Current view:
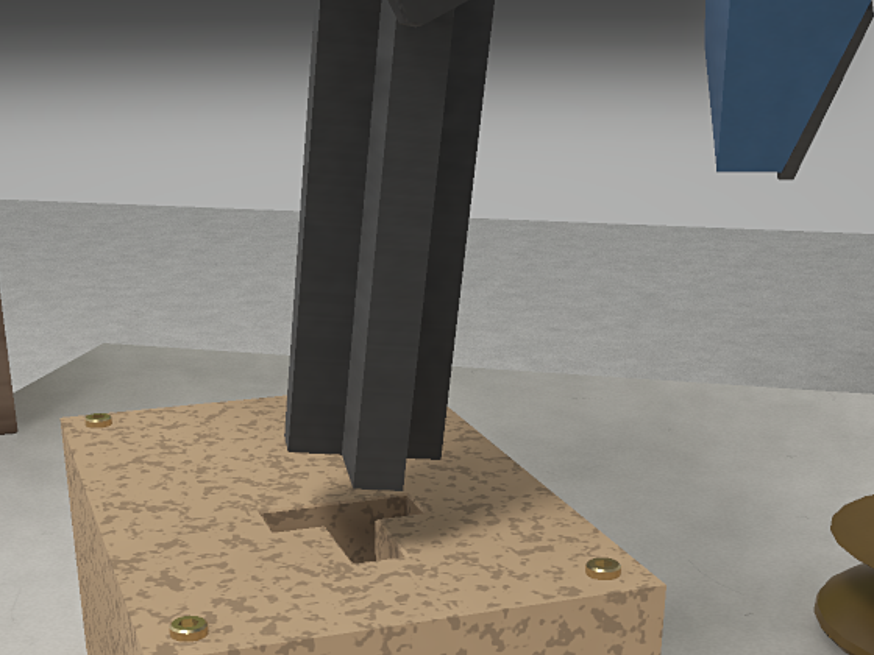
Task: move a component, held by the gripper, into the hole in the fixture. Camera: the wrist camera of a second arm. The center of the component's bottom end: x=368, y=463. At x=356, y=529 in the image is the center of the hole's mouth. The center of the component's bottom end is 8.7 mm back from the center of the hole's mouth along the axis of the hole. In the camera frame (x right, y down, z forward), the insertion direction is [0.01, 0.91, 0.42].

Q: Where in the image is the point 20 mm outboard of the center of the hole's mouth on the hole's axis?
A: x=353, y=378

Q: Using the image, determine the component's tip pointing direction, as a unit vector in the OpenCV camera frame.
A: [-0.10, 0.91, 0.39]

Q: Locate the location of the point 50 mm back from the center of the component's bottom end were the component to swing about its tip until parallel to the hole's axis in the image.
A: x=361, y=38

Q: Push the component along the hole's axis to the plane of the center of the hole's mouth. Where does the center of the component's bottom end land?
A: x=369, y=527

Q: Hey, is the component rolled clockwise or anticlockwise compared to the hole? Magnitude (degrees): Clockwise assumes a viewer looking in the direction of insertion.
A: clockwise, 10°

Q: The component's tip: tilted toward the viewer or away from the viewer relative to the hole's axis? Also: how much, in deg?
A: toward, 1°

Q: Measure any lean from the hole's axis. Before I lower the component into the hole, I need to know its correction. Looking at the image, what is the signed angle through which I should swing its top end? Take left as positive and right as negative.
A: 6°

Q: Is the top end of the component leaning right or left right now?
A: Right

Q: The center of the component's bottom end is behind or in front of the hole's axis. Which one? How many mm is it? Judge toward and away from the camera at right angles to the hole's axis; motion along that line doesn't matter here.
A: behind, 0.4 mm

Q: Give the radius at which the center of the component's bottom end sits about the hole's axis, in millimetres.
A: 1.7 mm
